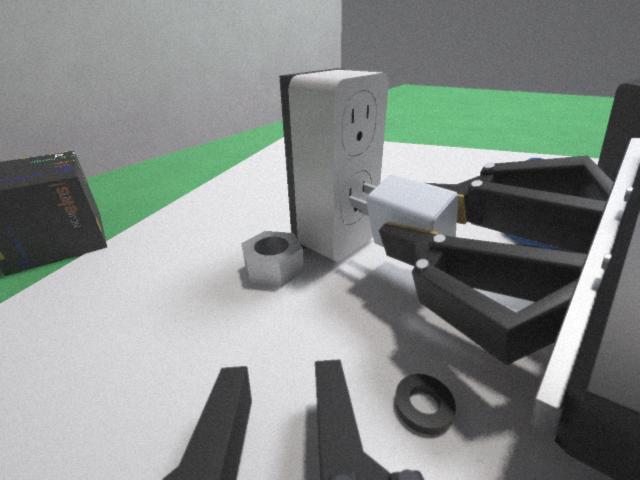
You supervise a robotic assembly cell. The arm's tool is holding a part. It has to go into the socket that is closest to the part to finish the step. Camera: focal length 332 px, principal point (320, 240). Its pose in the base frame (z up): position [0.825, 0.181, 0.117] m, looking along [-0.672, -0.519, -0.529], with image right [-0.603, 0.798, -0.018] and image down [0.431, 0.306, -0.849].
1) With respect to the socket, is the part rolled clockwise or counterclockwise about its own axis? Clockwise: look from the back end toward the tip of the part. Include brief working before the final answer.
Across its tip, its midline runs from (351, 208) to (366, 193)
Matched to the socket, that would run from (350, 204) to (366, 197)
So it's rolled about 19° counterclockwise
Answer: counterclockwise

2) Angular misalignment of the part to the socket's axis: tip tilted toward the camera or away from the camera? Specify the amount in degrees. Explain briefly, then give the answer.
If it were straight, the part would be seen about 59° from end-on
It's seen about 56° from end-on
Its back end leans 59 - 56 = 3° toward the camera, so its tip points away from the camera
Answer: 3° away

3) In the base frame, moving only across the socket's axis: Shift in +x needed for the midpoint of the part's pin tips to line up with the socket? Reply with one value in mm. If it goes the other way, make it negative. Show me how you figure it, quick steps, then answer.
Move down in the image ≈ -1.0 mm, along [0.49, -0.04, -0.87]
Move away from the camera ≈ -0.6 mm, along [-0.87, 0.07, -0.50]
x: -1.0 × 0.49 + -0.6 × -0.87 = 0.0 mm
Answer: 0.0

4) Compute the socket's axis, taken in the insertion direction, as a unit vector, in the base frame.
[-0.09, -1.00, 0.00]

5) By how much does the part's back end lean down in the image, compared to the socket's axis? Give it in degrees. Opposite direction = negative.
2

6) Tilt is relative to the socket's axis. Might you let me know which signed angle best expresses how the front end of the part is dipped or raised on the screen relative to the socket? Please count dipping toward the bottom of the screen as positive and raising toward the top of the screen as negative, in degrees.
-2°

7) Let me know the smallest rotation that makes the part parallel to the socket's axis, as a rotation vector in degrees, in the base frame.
[0, 0, 3]

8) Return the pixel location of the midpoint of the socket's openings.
(356, 198)

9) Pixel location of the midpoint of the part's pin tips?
(358, 200)

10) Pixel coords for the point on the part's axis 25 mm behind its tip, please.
(395, 214)

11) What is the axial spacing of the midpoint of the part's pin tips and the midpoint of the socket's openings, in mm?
1.6

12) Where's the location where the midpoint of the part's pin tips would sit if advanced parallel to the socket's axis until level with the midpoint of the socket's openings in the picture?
(356, 200)
